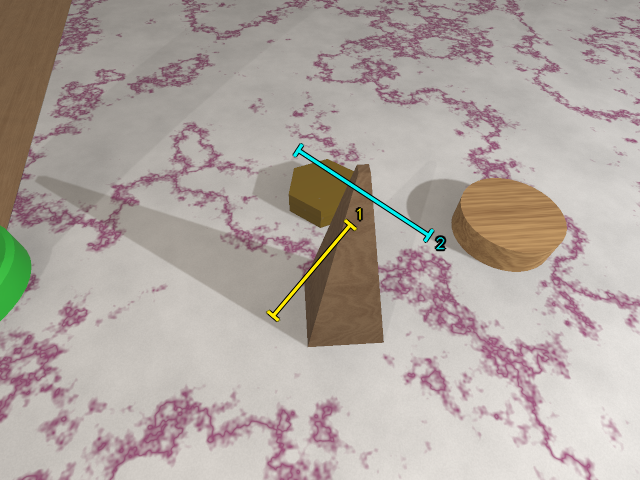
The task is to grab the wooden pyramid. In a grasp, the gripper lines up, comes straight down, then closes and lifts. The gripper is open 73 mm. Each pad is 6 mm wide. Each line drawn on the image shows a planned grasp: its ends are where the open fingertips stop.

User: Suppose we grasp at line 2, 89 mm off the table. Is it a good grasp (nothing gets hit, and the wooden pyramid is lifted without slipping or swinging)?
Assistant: No

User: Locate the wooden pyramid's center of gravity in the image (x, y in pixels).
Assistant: (346, 283)
